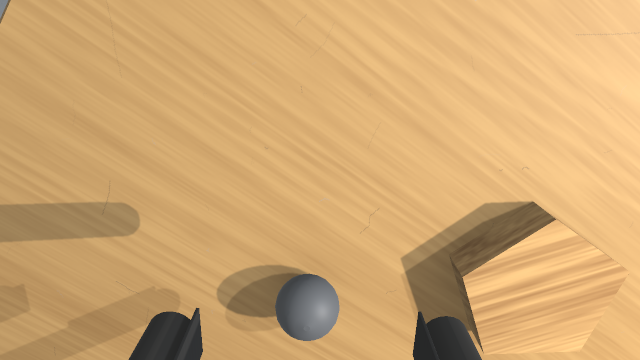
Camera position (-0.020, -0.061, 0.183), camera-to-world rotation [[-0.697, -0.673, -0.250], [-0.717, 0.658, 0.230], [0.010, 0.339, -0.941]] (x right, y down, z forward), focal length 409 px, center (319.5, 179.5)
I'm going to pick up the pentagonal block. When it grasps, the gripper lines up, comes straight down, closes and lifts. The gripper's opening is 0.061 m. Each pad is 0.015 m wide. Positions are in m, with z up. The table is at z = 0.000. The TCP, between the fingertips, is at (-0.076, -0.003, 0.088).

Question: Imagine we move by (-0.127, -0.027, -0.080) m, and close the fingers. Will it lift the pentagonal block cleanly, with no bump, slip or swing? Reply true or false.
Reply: true

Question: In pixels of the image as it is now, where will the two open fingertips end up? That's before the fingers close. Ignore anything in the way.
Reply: (458, 336) and (571, 338)

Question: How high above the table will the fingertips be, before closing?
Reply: 0.008 m
